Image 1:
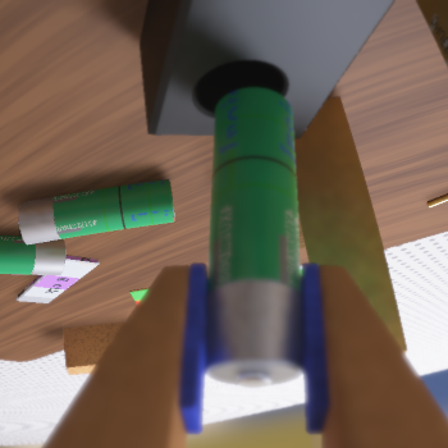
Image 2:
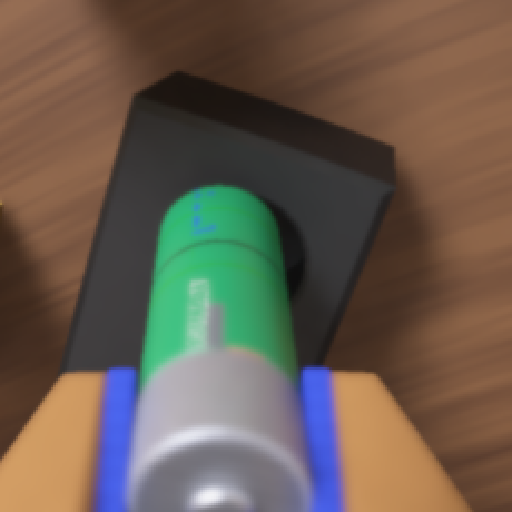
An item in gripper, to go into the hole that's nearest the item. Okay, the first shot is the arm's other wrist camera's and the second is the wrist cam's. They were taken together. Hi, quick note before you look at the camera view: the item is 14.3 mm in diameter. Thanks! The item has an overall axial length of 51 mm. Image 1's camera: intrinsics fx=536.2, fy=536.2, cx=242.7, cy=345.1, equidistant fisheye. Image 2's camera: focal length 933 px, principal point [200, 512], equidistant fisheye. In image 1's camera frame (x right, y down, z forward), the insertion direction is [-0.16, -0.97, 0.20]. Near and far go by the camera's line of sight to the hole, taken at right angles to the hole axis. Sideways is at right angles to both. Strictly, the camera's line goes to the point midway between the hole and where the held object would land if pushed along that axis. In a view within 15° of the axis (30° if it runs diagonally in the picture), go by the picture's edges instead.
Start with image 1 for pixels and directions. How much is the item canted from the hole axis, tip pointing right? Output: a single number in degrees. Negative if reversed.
9
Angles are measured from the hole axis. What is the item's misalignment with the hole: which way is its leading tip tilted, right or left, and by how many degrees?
Right, 9 degrees
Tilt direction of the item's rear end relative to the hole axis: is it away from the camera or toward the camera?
toward
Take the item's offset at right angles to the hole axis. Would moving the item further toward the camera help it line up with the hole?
Yes
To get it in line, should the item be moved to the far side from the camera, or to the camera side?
To the camera side, 3.7 mm.
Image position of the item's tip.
[253, 112]
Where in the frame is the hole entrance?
[240, 91]
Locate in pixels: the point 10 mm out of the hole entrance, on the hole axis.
[249, 135]
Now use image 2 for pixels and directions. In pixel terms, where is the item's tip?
[219, 240]
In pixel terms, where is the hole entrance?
[238, 261]
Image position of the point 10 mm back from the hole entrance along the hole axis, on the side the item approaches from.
[225, 288]
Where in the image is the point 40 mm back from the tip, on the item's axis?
[219, 432]
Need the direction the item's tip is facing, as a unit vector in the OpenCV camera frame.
[0.02, -0.65, 0.76]
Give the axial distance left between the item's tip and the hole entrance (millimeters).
2.7 mm
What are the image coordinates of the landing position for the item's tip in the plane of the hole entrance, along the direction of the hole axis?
[222, 233]
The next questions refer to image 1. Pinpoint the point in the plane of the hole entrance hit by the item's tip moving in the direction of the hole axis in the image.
[251, 101]
